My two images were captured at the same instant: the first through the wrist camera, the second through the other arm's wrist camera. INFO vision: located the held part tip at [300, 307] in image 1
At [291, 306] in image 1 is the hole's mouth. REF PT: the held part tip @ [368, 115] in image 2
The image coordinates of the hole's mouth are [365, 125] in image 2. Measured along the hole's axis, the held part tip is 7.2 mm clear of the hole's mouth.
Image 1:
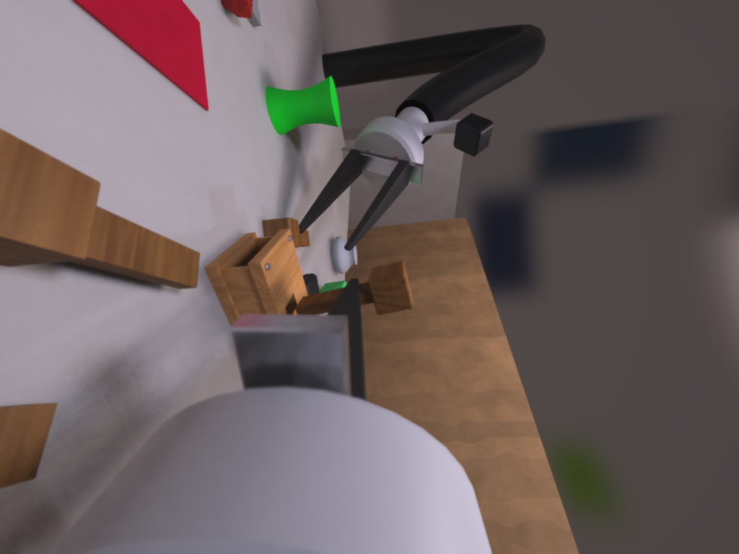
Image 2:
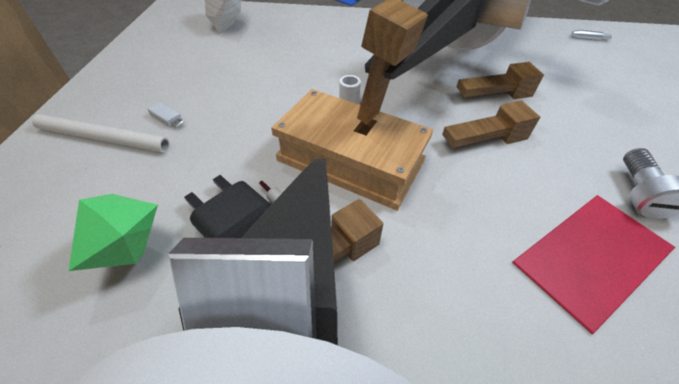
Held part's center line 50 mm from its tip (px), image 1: [372, 291]
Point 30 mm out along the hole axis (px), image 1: [334, 303]
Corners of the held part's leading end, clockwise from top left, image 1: [302, 296], [306, 306], [299, 318], [294, 308]
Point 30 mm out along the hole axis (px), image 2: [369, 88]
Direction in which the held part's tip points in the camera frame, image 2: [-0.16, 0.58, 0.80]
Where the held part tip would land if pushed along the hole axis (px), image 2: [367, 124]
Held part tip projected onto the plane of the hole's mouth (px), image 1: [290, 308]

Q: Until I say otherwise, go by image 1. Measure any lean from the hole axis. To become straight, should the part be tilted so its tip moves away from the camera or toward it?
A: It should be tilted so its tip moves toward the camera.

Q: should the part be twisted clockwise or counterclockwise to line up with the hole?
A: counterclockwise

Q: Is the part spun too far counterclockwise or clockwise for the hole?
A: Clockwise

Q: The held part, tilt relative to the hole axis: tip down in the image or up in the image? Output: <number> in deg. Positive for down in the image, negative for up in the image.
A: 8

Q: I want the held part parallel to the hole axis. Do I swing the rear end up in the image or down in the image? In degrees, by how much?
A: Down, 8°

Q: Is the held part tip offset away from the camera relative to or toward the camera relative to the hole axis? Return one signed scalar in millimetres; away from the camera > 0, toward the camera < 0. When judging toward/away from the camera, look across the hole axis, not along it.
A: -2.1

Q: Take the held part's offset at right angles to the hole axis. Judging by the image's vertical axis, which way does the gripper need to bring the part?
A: Up

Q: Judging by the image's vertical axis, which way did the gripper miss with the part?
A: Down

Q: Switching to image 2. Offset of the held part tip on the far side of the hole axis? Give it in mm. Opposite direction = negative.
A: 2.2

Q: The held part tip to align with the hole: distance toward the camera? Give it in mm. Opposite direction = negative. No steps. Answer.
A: 2.2
